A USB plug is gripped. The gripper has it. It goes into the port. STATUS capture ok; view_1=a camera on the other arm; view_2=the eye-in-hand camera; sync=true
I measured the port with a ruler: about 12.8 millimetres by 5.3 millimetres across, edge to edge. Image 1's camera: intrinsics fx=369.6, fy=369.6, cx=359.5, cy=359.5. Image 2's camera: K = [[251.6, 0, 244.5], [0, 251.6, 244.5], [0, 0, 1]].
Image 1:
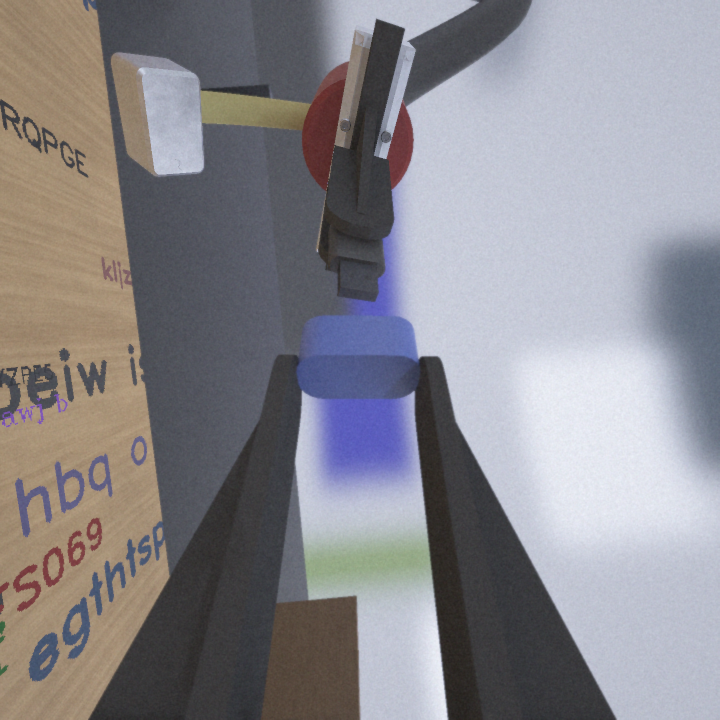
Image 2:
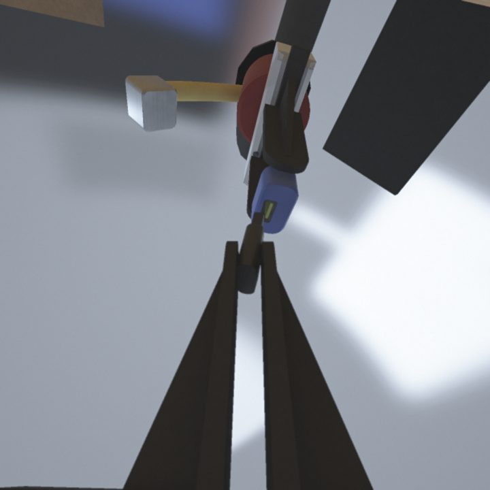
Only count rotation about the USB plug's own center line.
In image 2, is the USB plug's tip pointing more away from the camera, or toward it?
Away
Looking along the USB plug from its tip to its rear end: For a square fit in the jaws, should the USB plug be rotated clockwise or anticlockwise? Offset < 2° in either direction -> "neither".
neither
